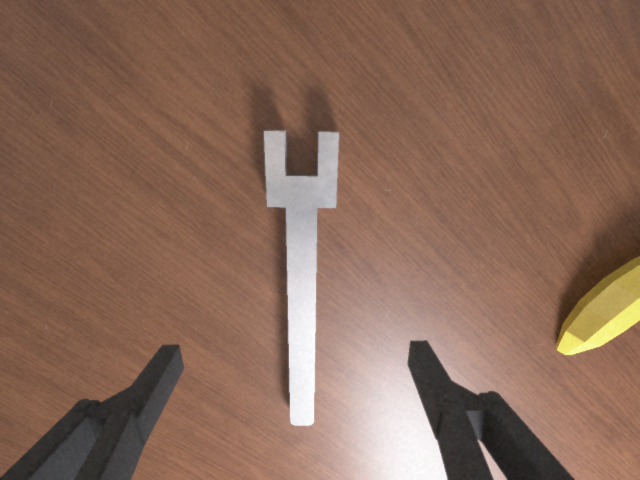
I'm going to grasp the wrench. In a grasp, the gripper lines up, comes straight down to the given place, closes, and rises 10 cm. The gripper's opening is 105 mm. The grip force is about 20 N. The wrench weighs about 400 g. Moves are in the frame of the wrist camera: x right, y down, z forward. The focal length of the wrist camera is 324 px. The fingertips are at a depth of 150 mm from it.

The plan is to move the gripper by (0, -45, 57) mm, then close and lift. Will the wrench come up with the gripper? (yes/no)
no

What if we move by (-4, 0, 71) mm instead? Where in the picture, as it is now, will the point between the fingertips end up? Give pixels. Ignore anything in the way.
(298, 318)

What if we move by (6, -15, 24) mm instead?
(311, 310)
